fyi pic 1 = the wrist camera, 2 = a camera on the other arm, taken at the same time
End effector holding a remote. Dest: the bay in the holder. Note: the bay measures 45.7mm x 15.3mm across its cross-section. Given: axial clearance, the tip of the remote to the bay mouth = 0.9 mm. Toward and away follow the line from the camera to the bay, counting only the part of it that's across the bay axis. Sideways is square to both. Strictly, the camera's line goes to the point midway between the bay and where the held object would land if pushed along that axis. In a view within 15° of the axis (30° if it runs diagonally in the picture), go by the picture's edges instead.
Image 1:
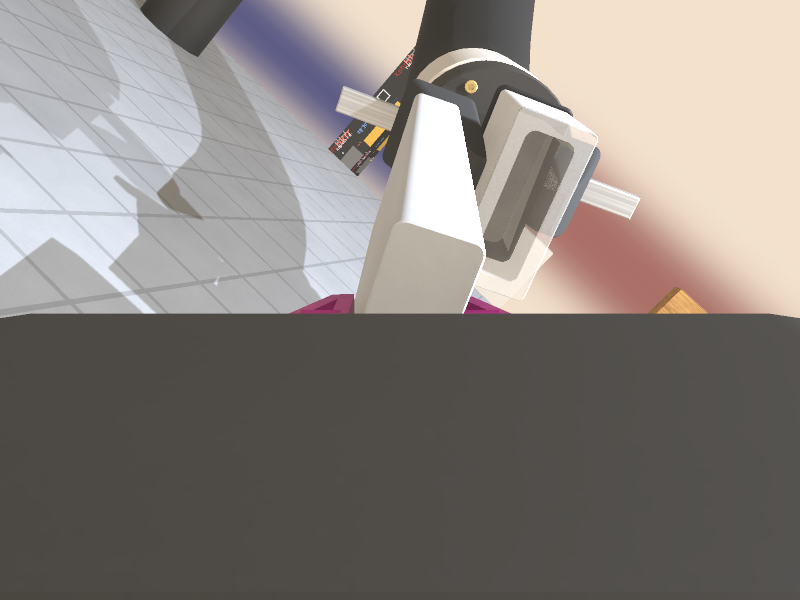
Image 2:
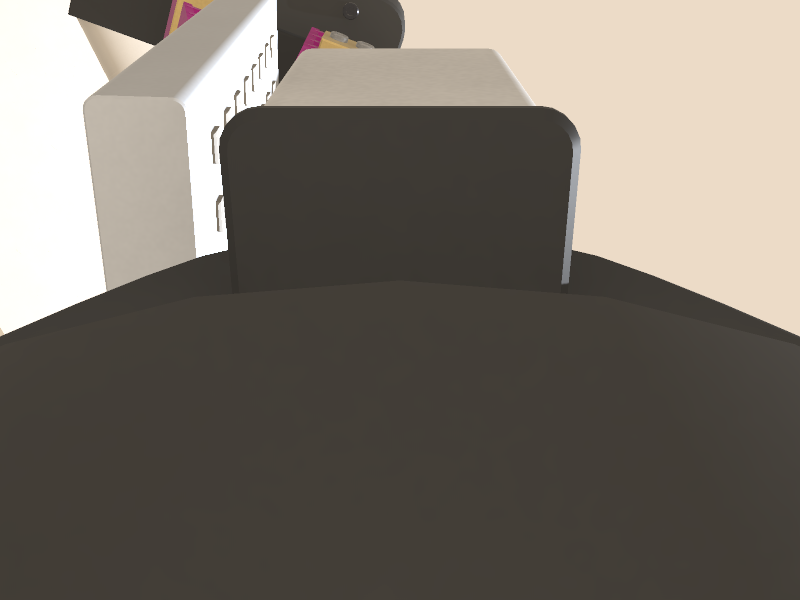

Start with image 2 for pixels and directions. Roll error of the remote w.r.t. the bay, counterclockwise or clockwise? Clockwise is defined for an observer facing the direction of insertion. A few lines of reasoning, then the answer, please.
Across its tip, its midline runs from (101, 255) to (198, 257)
Matched to the bay, that would run from (101, 257) to (198, 255)
So it's rolled about 2° counterclockwise
So: Counterclockwise
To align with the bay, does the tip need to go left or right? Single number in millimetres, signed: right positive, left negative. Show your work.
Tip at (150, 256), bay at (400, 259)
Gap along the axis ≈ 0.9 mm
Pushed straight in, it lands at (148, 259)
Its miss has a component of 237.1 px left
Scale that way ≈ 7.47 px/mm
Offset = 237.1 / 7.47 = 31.7 mm
So: 31.7
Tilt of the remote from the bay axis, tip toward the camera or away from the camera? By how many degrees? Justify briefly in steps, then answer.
Tip at (150, 256)
50 mm back along its center line: (210, 151)
If it were straight, that would be at (221, 158)
The difference has a component of 3.0 px toward the camera
At about 5.01 px/mm, that's 3.0 / 5.01 = 0.6 mm
Its tail end leans asin(0.6 / 50) = 1° that way, so its tip points away from the camera
So: Away, 1°
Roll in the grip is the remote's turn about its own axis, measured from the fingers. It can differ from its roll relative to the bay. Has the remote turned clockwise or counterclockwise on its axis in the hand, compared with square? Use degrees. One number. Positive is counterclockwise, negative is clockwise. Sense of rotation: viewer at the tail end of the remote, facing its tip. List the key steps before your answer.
Across its tip, its midline runs from (101, 255) to (198, 257)
Square in the fingers, that would run from (101, 241) to (197, 271)
So it's rolled about 18° clockwise
So: -18
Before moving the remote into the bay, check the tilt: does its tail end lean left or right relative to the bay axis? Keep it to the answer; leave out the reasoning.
Left
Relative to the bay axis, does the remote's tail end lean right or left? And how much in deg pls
Left, 3°
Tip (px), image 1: (414, 171)
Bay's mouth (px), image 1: (521, 209)
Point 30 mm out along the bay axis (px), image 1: (539, 241)
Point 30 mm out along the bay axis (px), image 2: (400, 192)
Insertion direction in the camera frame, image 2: [0.00, 0.42, -0.91]
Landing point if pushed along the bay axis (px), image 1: (414, 170)
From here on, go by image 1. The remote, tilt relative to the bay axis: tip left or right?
Right
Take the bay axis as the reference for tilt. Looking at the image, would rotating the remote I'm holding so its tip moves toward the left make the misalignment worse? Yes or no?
No
